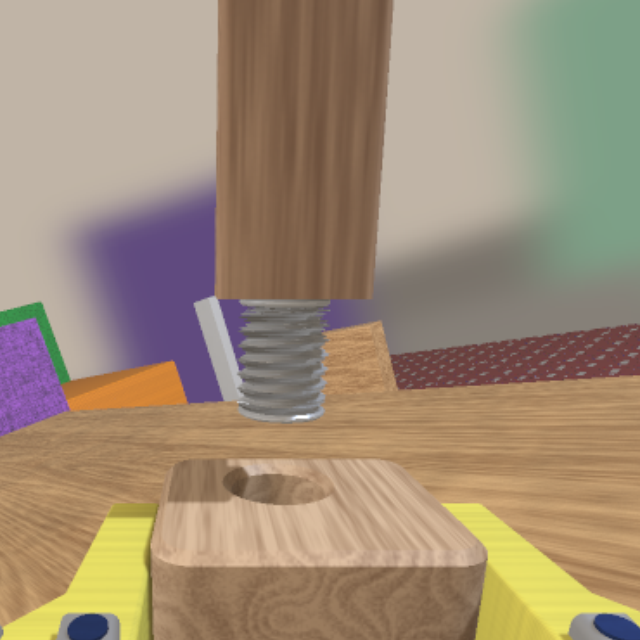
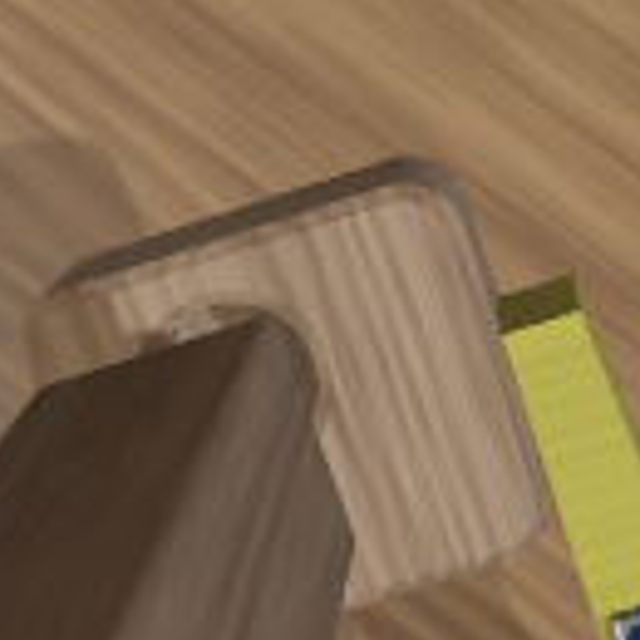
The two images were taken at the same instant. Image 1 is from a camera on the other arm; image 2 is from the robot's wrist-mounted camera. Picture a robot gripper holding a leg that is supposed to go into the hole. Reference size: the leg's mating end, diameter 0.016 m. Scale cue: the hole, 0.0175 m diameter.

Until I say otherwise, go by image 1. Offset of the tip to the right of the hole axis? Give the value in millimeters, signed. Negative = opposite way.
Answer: 0.0

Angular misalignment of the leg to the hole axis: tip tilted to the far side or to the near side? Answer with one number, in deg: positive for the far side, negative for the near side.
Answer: 0

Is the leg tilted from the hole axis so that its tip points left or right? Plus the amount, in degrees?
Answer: 0°
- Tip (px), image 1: (280, 412)
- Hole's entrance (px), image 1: (277, 482)
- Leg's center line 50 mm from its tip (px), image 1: (292, 103)
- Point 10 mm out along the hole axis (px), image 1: (279, 431)
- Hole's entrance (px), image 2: (234, 388)
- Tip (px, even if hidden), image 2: (220, 419)
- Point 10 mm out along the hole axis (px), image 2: (224, 411)
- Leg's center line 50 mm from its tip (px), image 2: (148, 574)
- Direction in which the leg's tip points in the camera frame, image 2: [0.00, -0.29, 0.96]
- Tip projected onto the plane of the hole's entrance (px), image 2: (234, 388)
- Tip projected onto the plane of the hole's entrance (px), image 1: (277, 482)
